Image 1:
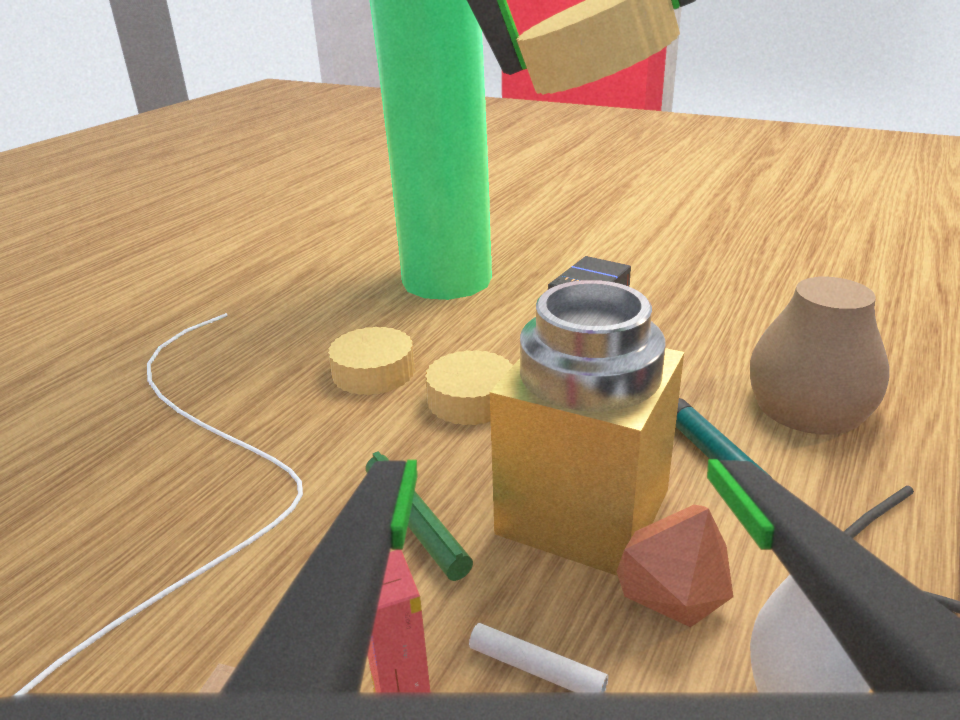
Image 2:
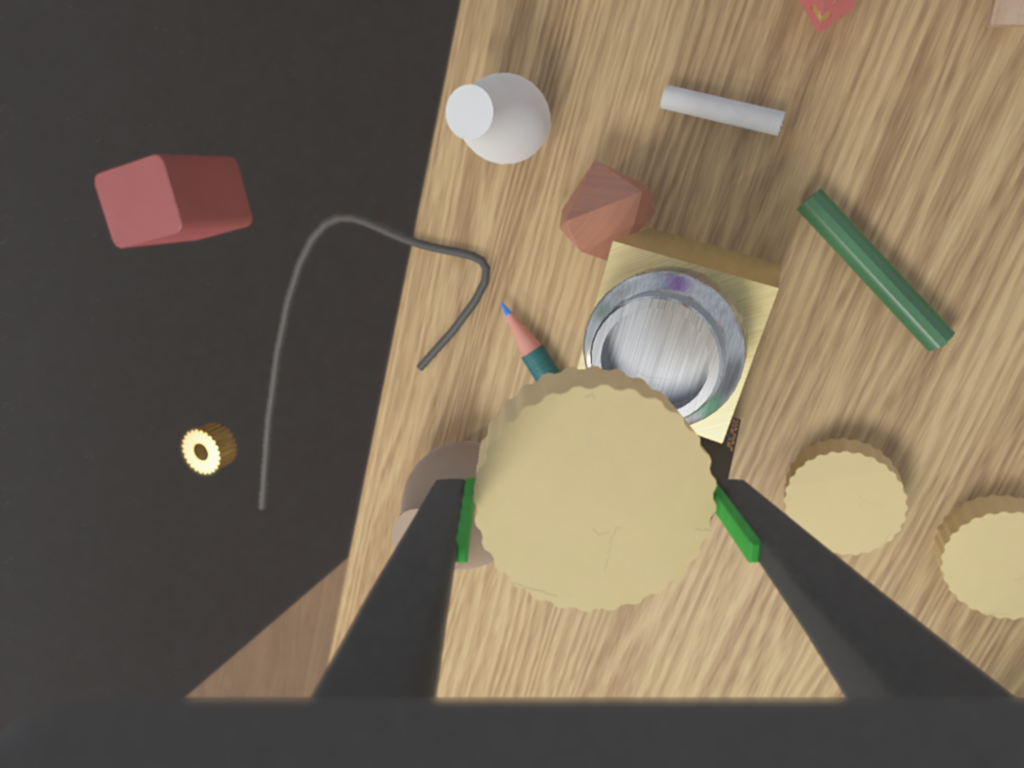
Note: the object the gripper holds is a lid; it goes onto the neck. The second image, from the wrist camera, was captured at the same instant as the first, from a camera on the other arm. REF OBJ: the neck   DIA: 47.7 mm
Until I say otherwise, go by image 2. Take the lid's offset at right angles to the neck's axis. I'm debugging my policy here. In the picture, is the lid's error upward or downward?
Downward

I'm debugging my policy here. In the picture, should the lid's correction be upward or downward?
Upward

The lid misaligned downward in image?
Yes

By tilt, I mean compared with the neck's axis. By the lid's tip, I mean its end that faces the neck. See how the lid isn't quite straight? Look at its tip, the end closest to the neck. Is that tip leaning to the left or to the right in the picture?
Left

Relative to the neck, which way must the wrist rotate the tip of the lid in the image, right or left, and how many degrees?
Right, 21 degrees

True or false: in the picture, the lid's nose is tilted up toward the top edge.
False

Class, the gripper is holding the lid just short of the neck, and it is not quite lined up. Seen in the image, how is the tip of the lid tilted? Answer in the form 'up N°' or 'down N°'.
down 2°

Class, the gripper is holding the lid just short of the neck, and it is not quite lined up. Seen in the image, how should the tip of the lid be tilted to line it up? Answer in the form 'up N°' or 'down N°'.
up 2°
